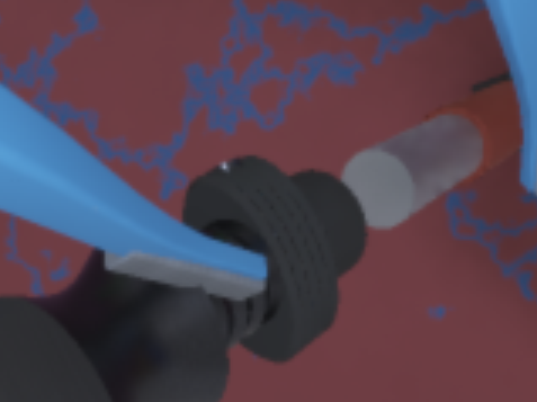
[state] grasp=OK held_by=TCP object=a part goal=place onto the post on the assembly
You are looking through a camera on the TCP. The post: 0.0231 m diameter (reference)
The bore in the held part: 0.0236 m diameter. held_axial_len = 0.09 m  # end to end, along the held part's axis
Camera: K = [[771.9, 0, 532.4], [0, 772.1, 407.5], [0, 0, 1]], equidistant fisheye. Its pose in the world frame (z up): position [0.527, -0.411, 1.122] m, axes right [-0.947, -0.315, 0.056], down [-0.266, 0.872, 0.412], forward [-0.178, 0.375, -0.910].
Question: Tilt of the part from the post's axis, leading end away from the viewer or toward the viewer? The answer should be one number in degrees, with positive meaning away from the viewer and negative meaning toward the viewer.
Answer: -2
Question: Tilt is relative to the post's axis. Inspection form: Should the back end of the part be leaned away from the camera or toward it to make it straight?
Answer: The back end should be leaned 2° toward the camera.
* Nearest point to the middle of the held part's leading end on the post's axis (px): (325, 220)
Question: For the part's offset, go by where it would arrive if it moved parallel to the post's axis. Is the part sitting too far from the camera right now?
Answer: Yes
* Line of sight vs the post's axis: 32°
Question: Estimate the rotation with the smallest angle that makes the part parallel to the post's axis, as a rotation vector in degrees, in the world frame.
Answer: [1, -2, 0]
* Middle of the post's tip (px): (376, 189)
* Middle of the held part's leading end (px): (319, 223)
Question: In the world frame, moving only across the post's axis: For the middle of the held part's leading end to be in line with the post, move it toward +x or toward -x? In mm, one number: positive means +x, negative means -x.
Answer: -2
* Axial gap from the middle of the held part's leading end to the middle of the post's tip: 28 mm
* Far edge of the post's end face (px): (347, 207)
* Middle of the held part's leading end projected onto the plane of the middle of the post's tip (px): (370, 192)
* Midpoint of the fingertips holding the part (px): (173, 312)
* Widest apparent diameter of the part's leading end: 111 px
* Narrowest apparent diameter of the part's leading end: 88 px
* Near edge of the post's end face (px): (408, 171)
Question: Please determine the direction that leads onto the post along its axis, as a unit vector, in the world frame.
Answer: [-0.29, -0.23, -0.93]
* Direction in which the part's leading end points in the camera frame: [0.32, -0.50, 0.80]
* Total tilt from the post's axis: 2°
